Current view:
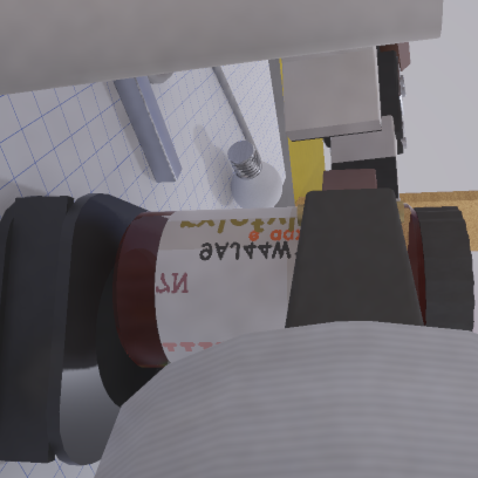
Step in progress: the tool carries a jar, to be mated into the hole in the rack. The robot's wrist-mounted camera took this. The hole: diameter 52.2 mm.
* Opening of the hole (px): [140, 327]
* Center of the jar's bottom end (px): [142, 288]
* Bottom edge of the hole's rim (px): [136, 408]
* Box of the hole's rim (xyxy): [95, 248, 173, 410]
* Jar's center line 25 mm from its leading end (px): [223, 286]
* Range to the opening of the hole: 19.2 cm
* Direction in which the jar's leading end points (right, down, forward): [-1.00, 0.03, 0.08]
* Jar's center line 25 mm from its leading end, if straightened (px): [221, 288]
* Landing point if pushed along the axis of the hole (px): [118, 288]

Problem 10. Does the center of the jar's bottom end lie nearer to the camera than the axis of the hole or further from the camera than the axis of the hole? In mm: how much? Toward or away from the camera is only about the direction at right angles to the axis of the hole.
14.9 mm nearer

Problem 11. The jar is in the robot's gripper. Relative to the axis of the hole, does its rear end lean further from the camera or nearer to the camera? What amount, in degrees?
6 degrees further

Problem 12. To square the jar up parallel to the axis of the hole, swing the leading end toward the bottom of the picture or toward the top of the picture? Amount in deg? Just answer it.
1 degree up

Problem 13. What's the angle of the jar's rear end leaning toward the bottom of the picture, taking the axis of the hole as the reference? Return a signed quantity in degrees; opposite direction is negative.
-1

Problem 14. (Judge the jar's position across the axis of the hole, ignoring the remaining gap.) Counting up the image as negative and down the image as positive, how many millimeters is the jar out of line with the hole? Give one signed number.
-12.1 mm
